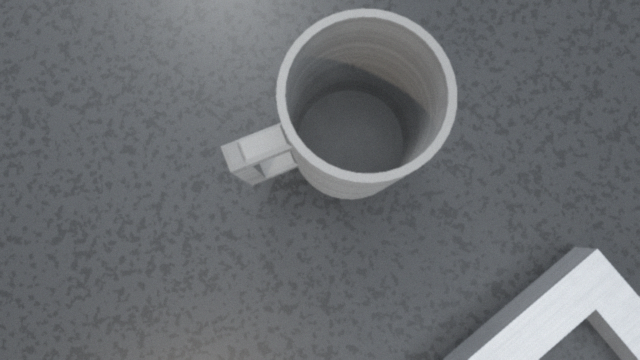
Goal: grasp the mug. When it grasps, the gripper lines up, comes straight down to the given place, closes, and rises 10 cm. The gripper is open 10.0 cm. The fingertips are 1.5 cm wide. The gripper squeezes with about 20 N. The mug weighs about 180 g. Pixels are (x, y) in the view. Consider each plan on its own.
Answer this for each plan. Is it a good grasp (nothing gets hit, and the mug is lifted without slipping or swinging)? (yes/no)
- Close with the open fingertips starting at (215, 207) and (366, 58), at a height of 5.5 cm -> no
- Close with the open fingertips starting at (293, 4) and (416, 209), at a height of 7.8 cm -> yes
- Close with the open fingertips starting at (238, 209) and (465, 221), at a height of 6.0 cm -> no
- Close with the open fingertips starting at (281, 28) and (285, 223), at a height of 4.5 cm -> yes
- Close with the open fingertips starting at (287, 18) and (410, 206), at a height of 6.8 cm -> yes
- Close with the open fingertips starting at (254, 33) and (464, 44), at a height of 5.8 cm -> no
